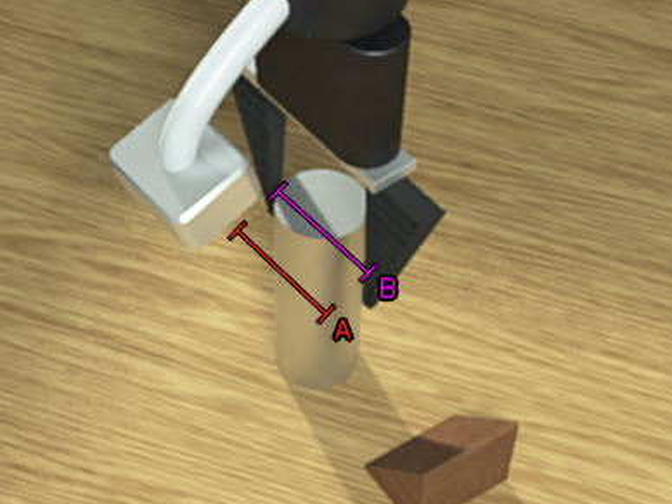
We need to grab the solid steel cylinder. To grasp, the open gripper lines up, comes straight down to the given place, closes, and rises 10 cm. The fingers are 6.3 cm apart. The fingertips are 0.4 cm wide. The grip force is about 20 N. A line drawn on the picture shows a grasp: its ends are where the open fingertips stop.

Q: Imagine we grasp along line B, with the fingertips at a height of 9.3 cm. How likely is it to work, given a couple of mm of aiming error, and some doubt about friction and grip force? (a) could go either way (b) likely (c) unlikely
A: b
